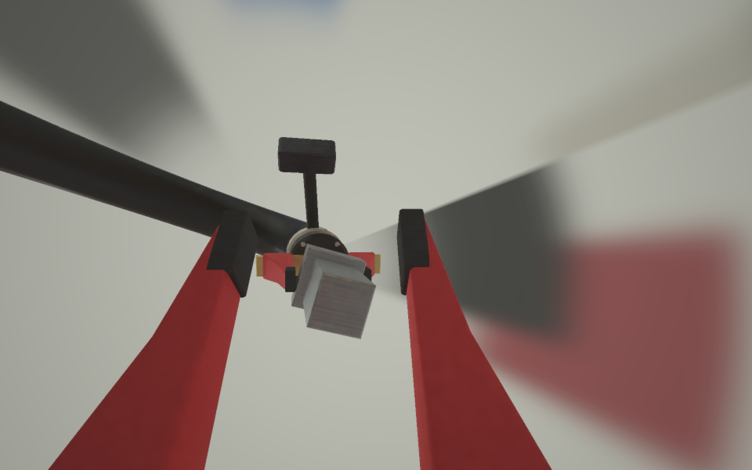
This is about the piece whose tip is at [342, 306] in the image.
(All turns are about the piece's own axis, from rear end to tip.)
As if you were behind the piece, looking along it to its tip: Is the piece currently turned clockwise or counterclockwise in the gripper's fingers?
Counterclockwise
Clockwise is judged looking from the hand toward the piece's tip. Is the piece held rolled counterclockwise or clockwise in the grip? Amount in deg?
16° counterclockwise
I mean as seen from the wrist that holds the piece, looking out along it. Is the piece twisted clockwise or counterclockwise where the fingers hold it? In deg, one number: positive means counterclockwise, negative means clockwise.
16
